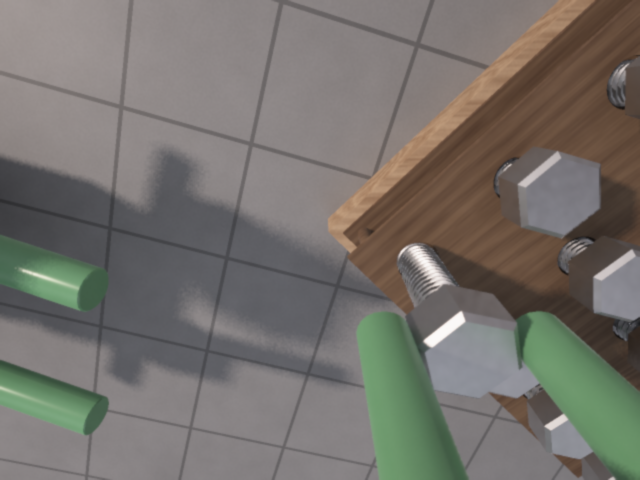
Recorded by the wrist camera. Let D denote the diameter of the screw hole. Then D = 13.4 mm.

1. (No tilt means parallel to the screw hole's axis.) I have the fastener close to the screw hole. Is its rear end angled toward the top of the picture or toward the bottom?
Bottom
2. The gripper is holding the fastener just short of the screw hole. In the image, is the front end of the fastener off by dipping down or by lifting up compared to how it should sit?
up
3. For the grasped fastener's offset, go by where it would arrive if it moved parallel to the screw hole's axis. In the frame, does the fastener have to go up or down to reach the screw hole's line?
It has to go down in the frame.
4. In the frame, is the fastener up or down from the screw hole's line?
It's up from the line in the frame.
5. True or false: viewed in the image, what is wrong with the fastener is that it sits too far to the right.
False
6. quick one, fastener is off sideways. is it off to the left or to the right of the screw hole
to the left
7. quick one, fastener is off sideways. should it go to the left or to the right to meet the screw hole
to the right
